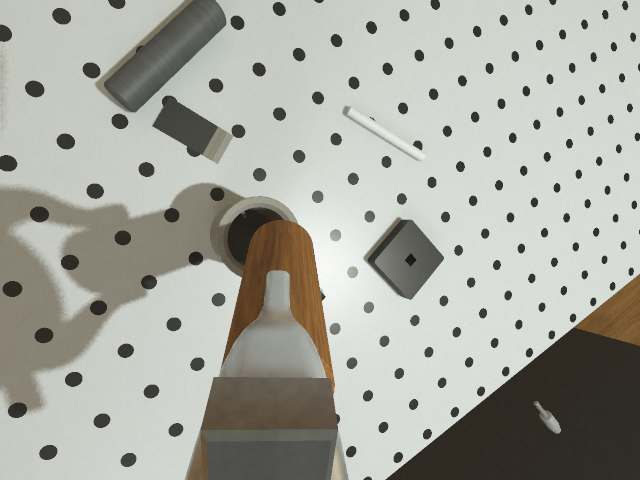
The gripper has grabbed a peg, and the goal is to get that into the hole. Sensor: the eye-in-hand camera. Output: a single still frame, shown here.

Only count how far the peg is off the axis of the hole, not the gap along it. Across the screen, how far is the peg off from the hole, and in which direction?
9.0 mm to the right
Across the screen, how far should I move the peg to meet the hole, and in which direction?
9.0 mm to the left
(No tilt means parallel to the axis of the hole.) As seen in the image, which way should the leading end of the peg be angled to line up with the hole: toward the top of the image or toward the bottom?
bottom
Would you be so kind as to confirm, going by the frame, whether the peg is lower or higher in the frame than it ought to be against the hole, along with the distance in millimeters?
Lower, 4.3 mm
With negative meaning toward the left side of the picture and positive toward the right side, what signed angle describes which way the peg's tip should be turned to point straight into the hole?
-14°
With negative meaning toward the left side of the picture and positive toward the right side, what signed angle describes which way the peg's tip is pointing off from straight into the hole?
+14°
